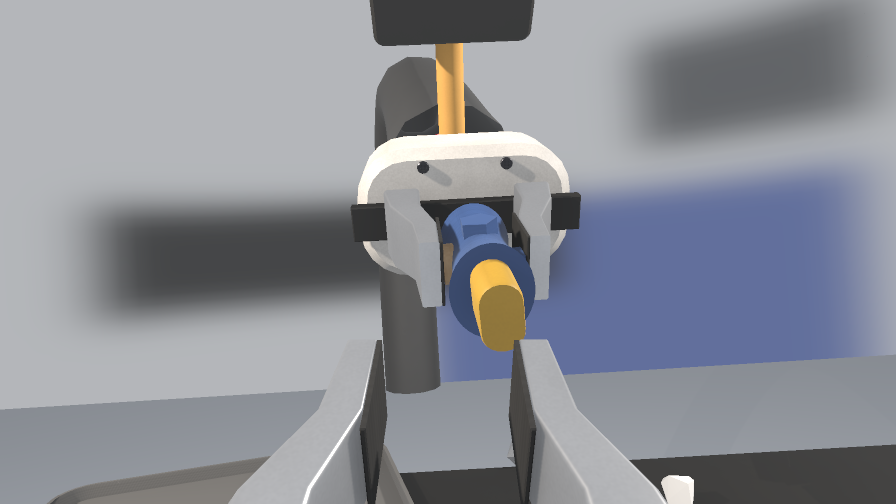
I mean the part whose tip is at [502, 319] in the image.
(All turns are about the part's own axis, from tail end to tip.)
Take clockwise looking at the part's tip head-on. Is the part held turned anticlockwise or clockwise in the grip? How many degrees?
anticlockwise, 5 deg

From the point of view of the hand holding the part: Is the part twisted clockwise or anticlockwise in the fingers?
clockwise

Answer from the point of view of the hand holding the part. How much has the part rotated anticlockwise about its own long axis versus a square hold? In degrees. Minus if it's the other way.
-5

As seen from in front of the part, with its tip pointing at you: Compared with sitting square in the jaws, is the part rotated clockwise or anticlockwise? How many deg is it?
anticlockwise, 5 deg
